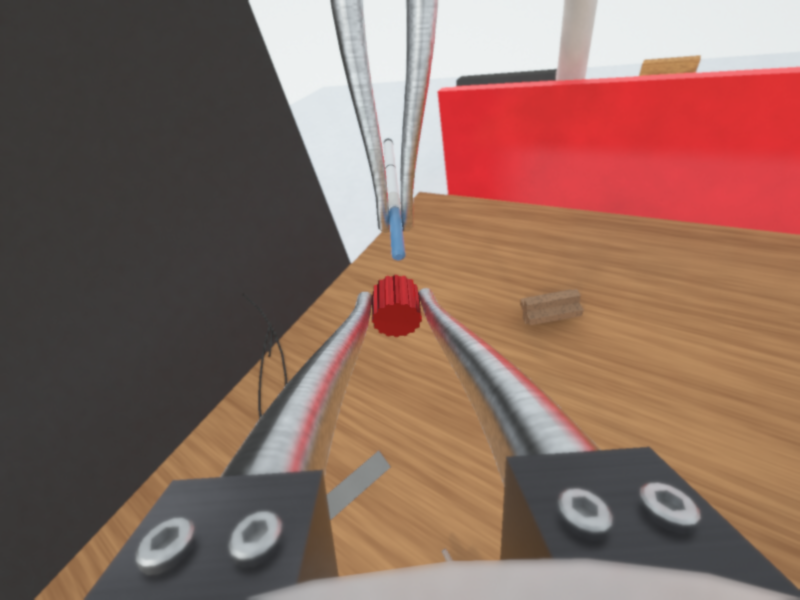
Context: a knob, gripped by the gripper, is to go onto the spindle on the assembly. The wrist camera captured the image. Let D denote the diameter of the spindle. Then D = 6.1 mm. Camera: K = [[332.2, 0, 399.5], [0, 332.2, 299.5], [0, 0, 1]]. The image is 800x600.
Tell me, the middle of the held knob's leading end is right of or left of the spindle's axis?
Left
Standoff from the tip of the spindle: 15.1 mm
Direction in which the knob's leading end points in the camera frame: [-0.05, -0.69, 0.73]
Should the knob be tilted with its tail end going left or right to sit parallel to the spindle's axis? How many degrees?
0.7° right
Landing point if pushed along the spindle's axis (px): [393, 270]
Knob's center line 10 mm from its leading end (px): [396, 309]
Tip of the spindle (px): [398, 257]
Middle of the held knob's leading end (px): [395, 292]
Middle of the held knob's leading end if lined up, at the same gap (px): [400, 279]
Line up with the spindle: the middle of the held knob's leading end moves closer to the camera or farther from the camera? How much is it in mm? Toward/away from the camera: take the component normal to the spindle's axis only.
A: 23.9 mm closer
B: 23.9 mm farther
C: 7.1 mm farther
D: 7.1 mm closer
D
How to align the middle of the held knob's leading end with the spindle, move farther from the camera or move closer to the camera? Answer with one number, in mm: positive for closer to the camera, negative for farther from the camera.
7.1
